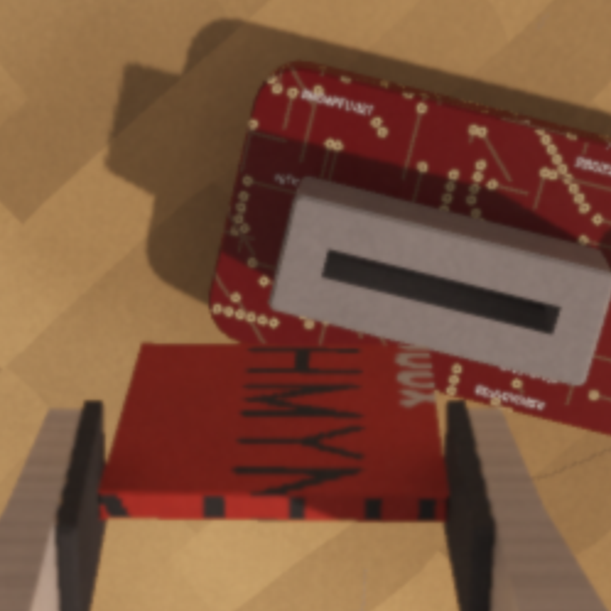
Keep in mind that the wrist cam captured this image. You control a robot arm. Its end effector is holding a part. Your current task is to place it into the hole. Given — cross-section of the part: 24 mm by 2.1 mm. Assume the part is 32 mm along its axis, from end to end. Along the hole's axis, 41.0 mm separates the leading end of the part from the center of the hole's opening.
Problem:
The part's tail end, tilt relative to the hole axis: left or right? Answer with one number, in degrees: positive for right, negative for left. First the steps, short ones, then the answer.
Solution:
Leading end at x=284, y=355
30 mm back along its center line: x=273, y=496
If it were straight, that would be at x=259, y=455
The difference has a component of 14.0 px right
At about 14.43 px/mm, that's 14.0 / 14.43 = 1.0 mm
Its tail end leans asin(1.0 / 30) = 2° that way, so its leading end points left
=> 2

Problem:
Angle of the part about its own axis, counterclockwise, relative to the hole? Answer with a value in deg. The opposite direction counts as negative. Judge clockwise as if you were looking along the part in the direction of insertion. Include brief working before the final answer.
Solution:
Across its leading end, its midline runs from x=141, y=353 to x=428, y=356
Matched to the hole, that would run from x=144, y=322 to x=423, y=387
So it's rolled about 13° counterclockwise
=> 13

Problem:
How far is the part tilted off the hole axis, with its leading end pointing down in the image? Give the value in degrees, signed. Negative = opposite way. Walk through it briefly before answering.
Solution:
Leading end at x=284, y=355
30 mm back along its center line: x=273, y=496
If it were straight, that would be at x=259, y=455
The difference has a component of 41.3 px down in the image
At about 13.84 px/mm, that's 41.3 / 13.84 = 3.0 mm
Its tail end leans asin(3.0 / 30) = 6° that way, so its leading end points up in the image
=> -6

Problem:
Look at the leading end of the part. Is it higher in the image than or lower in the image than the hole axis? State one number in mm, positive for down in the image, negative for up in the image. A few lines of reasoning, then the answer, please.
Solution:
Leading end at x=284, y=355, hole at x=440, y=292
Gap along the axis ≈ 41.0 mm
Pushed straight in, it lands at x=307, y=264
Its miss has a component of 26.0 px up in the image
Scale that way ≈ 9.5 px/mm
Offset = 26.0 / 9.5 = 2.7 mm
=> -2.7
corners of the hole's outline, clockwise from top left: x=328, y=248, x=561, y=306, x=553, y=335, x=320, y=277
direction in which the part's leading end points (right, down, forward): [0.03, -0.40, 0.92]
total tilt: 6 degrees
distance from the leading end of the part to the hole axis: 14.2 mm
